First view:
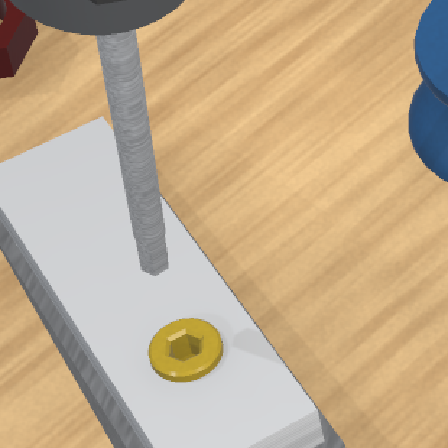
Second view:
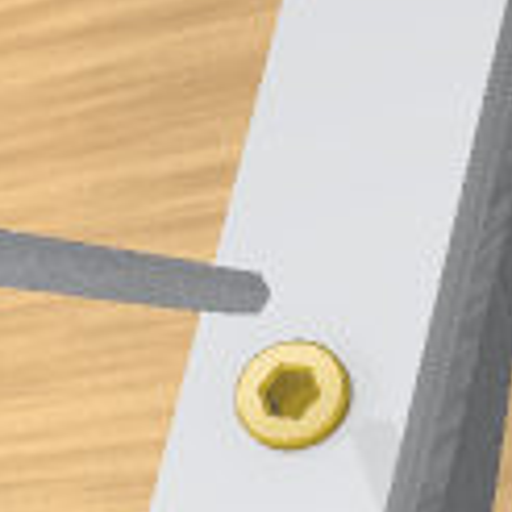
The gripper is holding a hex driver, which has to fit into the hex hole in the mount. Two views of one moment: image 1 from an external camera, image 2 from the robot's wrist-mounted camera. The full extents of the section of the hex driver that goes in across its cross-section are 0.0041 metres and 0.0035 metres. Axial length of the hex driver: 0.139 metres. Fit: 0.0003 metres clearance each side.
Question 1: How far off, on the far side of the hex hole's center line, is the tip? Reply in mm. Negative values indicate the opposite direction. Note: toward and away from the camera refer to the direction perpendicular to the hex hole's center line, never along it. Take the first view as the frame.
+3.6
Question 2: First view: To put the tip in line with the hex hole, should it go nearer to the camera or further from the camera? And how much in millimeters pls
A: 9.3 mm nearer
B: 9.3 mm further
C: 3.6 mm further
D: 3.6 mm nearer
D
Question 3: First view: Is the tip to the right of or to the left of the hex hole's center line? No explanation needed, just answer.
Left
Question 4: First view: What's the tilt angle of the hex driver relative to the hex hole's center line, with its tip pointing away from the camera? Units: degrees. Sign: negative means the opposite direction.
+19
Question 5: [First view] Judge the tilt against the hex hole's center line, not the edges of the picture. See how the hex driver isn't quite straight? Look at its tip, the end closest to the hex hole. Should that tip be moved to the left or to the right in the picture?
Right
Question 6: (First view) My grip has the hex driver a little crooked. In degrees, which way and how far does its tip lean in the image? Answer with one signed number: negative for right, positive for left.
3°
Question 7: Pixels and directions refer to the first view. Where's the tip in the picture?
(154, 262)
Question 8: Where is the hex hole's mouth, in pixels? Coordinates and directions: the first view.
(184, 345)
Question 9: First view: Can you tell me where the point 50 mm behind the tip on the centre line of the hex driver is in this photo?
(122, 75)
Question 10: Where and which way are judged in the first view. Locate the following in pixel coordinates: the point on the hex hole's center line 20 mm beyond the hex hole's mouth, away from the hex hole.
(155, 249)
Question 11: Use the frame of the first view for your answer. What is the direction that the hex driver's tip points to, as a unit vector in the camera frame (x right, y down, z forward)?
[-0.09, 0.43, 0.90]
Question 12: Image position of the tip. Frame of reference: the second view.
(249, 294)
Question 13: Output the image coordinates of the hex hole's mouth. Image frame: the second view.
(288, 391)
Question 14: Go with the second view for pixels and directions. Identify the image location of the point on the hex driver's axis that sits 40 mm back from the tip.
(14, 259)
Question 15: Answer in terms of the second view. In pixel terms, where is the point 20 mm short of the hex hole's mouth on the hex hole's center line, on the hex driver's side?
(210, 305)
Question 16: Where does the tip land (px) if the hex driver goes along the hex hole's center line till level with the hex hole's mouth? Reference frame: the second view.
(300, 352)
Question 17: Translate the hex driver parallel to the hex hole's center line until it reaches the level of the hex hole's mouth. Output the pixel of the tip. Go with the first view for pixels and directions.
(173, 327)
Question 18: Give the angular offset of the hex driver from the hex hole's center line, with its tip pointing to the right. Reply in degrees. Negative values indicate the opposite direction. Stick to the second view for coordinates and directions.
+8
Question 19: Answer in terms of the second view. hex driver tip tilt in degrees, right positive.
8
